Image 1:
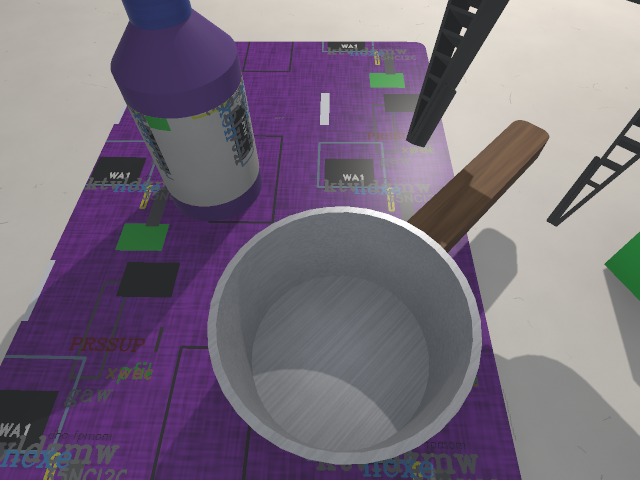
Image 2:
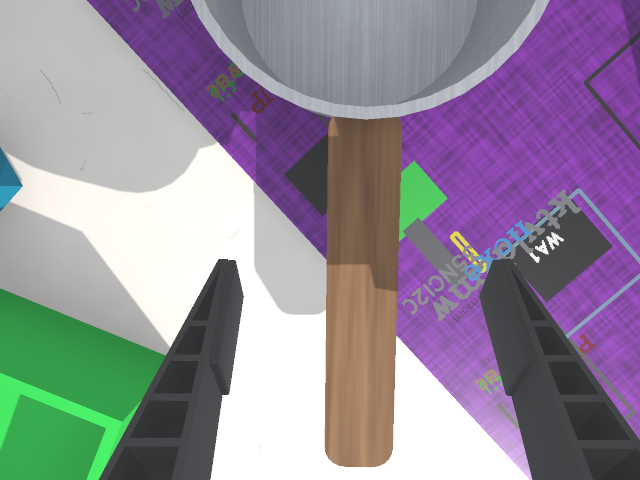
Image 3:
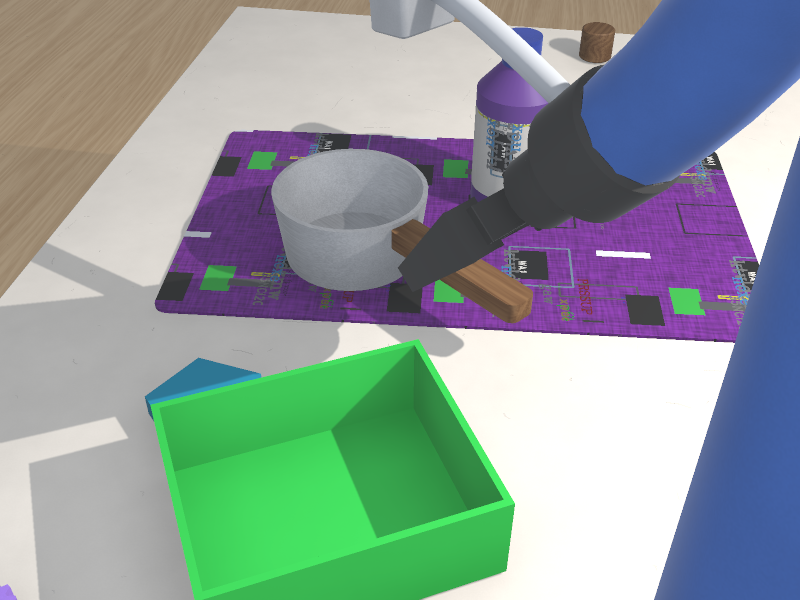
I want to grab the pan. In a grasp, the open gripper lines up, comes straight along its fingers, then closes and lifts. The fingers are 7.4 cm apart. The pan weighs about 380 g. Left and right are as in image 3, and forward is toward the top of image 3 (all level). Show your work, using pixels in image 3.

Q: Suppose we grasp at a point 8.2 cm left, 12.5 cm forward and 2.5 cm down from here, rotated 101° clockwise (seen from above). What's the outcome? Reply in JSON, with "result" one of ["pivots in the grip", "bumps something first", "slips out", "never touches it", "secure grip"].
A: Open fingertips: (314, 161) and (362, 204)
Their height above the table: 2.8 cm
Way in: clear.
The fingers overlap it by 4.2 cm from their tips.
Width at the pads: 1.0 cm
Once gripped, the pads press on it about 10° from head-on.
Weight: about 380 g
Center of mass: (359, 230)
The pads can hold that.
Answer: {"result": "secure grip"}
